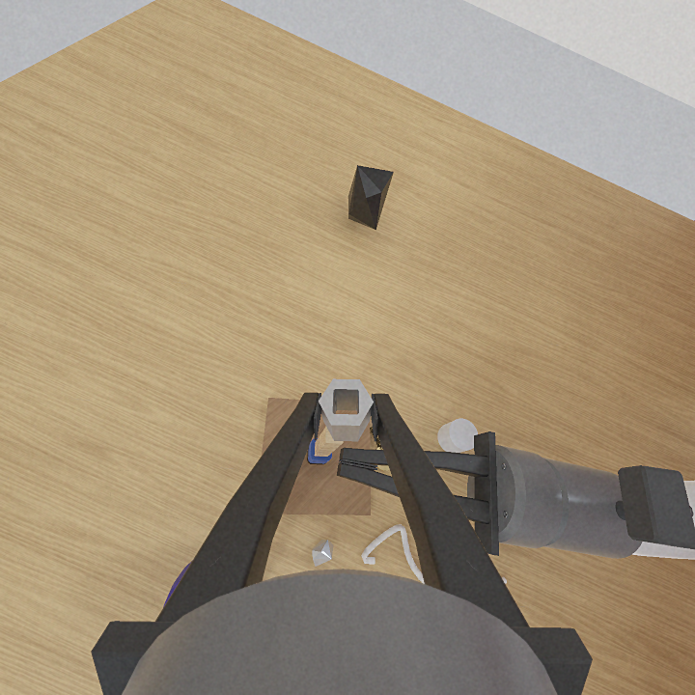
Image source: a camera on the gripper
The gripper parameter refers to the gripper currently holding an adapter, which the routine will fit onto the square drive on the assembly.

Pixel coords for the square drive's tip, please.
(334, 434)

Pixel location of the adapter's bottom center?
(346, 421)

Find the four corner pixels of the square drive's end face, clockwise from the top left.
(326, 424), (343, 425), (343, 443), (325, 442)

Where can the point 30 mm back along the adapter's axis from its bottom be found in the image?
(346, 406)

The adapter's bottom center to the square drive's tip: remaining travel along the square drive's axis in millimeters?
Unclear from nearly end-on: roughly 23 to 49 mm. A look from the side would help.

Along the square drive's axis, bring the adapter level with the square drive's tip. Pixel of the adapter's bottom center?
(334, 434)

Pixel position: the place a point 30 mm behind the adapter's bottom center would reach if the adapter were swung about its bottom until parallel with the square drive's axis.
(357, 408)

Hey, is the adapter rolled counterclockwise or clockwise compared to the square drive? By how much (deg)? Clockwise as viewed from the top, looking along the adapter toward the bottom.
0°

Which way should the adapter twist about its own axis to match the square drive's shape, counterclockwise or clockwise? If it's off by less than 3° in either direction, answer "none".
none

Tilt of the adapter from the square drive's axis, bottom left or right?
right

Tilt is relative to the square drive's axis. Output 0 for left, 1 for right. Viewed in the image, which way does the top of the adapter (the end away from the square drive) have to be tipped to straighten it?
1

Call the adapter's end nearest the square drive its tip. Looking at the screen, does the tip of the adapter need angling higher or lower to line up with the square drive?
Higher

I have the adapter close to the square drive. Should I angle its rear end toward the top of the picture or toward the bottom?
Bottom
